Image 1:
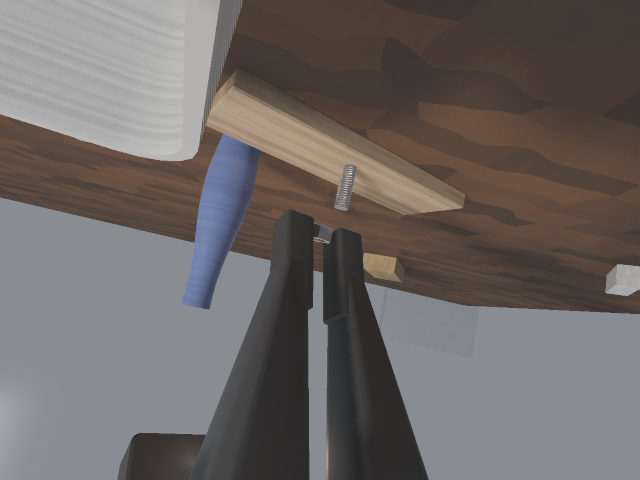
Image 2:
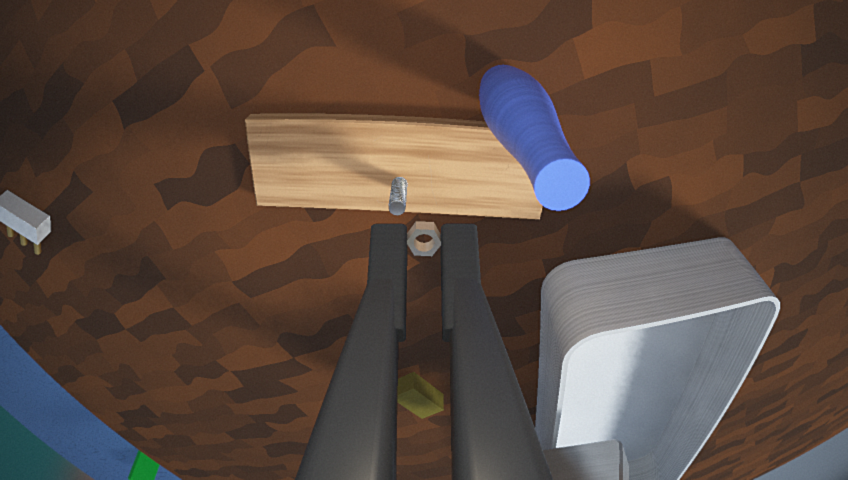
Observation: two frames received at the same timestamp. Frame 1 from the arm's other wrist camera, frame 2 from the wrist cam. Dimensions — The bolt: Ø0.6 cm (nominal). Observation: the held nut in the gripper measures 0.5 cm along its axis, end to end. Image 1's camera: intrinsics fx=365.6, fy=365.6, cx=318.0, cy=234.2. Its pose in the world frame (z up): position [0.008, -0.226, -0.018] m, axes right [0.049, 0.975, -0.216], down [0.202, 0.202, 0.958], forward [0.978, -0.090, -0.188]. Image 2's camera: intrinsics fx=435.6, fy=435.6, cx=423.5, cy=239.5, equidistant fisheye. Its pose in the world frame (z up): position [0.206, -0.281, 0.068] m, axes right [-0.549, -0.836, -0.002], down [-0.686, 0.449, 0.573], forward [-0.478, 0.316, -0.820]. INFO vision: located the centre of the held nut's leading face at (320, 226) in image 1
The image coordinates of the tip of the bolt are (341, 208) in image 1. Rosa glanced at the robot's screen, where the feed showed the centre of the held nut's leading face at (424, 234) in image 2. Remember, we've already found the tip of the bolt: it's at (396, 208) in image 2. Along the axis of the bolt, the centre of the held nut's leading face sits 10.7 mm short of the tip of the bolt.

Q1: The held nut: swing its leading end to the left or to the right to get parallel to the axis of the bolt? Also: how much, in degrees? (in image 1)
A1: left, 2°

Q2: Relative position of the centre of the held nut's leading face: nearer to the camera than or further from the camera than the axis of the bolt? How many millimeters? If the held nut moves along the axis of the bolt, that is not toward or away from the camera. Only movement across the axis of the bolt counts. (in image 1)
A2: nearer, 7 mm

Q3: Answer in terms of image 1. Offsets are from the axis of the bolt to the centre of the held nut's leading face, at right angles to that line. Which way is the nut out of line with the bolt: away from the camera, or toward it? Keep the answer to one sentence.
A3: It is out of line toward the camera.

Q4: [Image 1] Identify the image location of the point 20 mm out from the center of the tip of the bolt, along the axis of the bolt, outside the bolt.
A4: (330, 256)

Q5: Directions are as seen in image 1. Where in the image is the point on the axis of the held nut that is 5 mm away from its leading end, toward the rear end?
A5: (317, 239)

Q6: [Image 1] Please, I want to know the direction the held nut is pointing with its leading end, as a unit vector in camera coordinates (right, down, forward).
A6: [0.24, -0.96, 0.14]

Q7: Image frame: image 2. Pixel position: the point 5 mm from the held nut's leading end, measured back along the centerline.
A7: (424, 242)

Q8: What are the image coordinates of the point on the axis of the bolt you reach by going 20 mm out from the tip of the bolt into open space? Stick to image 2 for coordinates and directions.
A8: (393, 242)

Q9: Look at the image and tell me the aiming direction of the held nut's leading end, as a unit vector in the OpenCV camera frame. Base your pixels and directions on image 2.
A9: [0.00, -0.53, 0.85]

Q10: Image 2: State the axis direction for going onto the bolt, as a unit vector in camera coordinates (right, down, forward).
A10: [0.00, -0.57, 0.82]

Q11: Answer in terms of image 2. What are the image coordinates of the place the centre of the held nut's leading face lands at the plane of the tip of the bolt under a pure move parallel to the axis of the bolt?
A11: (424, 216)

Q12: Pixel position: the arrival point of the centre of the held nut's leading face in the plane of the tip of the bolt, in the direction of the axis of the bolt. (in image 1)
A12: (326, 199)
